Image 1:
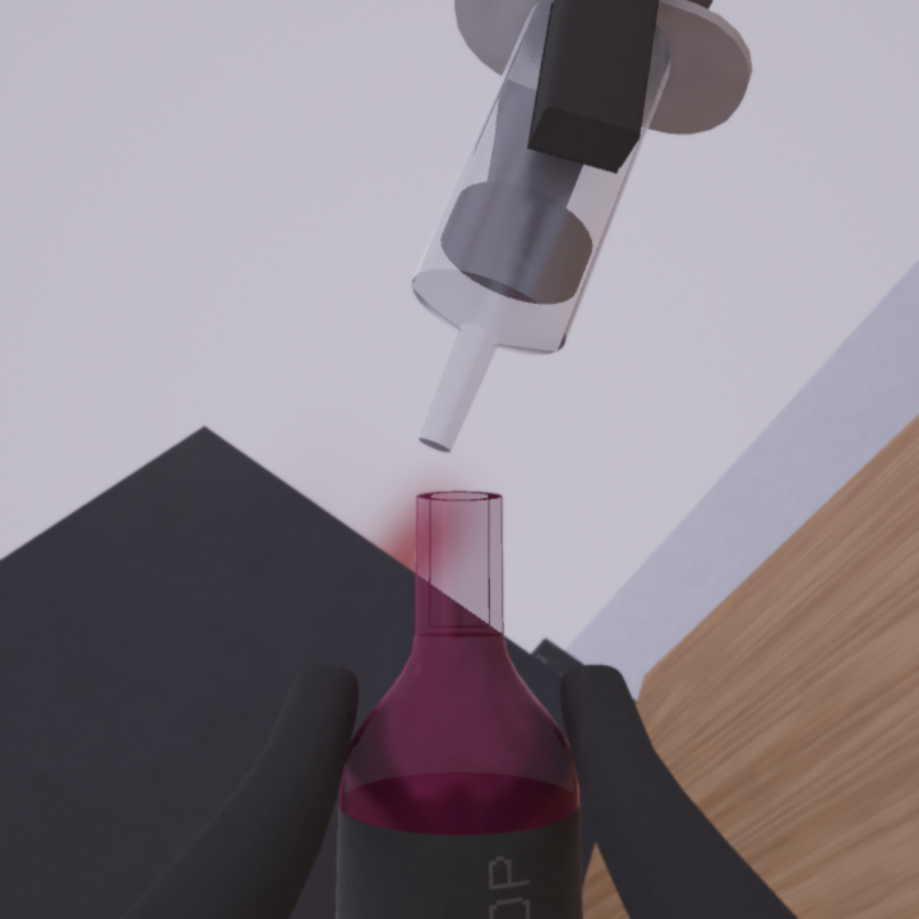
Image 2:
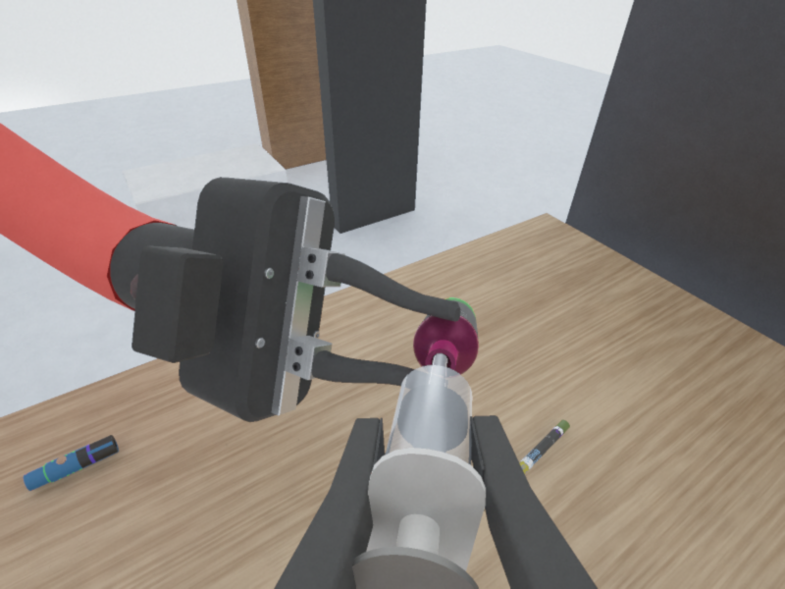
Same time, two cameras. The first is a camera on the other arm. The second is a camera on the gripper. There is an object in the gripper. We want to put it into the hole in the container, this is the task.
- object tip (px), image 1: (434, 445)
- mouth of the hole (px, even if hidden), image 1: (459, 496)
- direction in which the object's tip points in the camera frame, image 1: [-0.37, 0.91, -0.20]
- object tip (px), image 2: (440, 359)
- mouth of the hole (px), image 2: (440, 363)
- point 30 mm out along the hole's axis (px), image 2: (434, 387)
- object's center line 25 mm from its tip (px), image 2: (434, 407)
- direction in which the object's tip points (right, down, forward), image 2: [0.17, -0.44, 0.88]
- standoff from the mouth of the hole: 7 mm
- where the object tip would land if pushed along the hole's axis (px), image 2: (441, 354)
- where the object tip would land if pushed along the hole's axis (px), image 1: (434, 496)
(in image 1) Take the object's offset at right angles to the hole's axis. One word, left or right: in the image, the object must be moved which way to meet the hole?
right
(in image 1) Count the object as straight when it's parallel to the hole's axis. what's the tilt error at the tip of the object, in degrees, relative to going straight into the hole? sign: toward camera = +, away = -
+2.8°
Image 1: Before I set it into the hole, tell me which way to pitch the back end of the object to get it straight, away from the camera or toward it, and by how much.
Toward the camera by 2.8°
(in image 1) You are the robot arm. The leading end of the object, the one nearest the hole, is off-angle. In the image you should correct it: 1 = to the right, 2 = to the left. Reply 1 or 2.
1
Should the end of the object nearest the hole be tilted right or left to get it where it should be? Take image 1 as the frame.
right
